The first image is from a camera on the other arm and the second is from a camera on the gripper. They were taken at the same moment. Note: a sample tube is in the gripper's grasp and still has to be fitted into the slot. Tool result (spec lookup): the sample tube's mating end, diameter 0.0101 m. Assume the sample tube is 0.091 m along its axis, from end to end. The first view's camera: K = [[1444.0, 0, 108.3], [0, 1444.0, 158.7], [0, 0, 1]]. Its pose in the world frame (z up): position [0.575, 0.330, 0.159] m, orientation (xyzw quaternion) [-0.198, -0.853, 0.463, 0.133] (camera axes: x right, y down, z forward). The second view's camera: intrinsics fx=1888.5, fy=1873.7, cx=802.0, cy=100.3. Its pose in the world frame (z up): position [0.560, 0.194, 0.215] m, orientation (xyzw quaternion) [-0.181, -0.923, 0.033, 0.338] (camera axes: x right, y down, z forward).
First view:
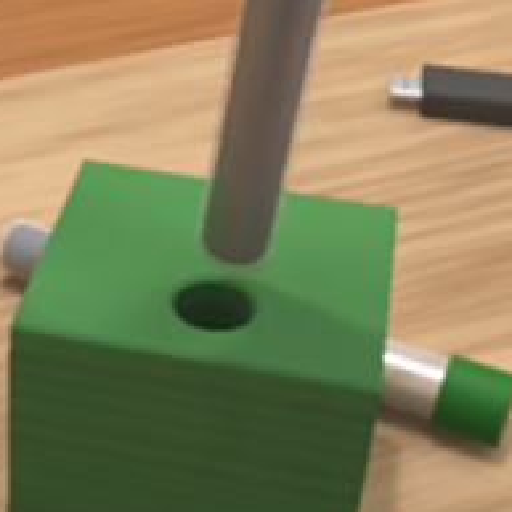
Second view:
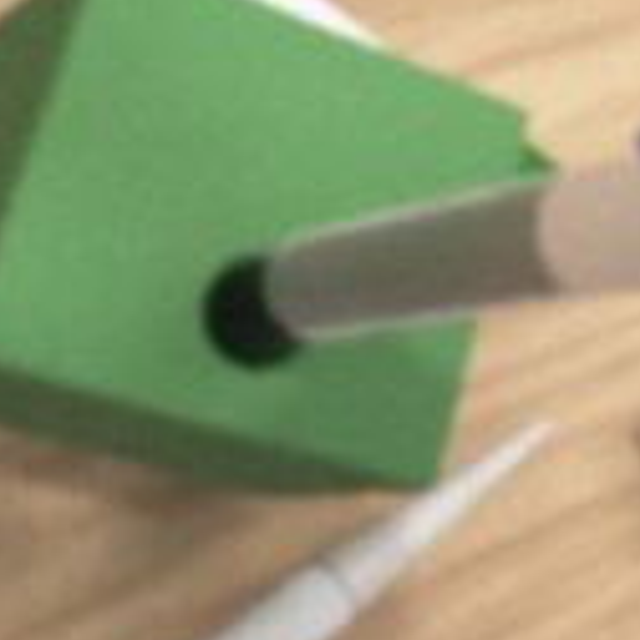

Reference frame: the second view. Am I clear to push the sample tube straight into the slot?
No. Swing the sample tube's rear end 4° toward the viewer, pivoting on its tip. Shift the sample tube 1.4 mm toward the bottom of the picture and 2.6 mm toward the viewer. Then slide it straight in.
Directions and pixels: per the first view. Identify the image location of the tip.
(232, 252)
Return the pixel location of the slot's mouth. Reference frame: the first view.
(214, 302)
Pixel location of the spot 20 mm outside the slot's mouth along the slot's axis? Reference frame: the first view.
(227, 174)
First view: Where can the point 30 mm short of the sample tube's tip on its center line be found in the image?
(273, 49)
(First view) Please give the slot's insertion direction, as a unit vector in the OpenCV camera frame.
[-0.04, 0.84, 0.54]
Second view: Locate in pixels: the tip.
(310, 285)
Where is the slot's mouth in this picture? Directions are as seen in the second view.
(260, 313)
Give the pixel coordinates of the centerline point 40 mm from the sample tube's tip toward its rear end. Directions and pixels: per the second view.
(558, 238)
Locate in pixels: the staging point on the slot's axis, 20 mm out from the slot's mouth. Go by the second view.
(350, 291)
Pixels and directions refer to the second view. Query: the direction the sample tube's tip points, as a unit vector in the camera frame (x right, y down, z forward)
[-0.67, 0.16, 0.73]
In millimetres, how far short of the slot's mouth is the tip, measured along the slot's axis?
6.7 mm
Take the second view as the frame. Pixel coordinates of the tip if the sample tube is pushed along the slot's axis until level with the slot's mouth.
(281, 292)
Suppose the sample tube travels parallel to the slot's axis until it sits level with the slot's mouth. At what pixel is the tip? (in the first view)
(228, 293)
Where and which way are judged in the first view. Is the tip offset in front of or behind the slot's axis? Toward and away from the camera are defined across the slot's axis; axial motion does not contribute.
Behind
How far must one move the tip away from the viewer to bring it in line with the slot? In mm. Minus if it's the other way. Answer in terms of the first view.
-2.4
